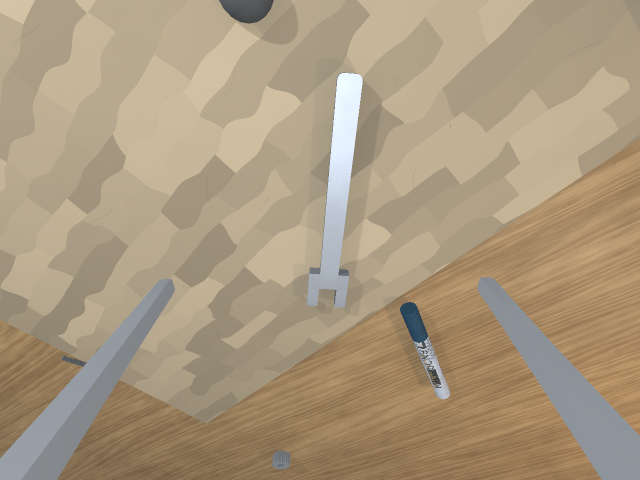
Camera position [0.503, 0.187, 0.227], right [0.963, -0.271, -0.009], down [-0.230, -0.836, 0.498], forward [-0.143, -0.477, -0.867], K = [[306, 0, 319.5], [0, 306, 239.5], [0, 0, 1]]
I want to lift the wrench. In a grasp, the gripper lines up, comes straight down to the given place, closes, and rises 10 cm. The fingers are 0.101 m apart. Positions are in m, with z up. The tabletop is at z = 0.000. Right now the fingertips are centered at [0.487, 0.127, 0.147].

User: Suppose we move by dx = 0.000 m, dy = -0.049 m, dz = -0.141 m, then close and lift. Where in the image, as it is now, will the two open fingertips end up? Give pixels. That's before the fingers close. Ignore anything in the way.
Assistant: [277, 221] and [402, 220]

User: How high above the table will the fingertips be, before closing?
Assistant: 0.006 m

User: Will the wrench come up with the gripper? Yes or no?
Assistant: Yes

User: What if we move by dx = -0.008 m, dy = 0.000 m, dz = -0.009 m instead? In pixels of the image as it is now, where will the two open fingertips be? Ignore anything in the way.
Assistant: [164, 273] and [445, 272]

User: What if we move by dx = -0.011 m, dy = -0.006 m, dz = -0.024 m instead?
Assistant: [181, 264] and [425, 263]
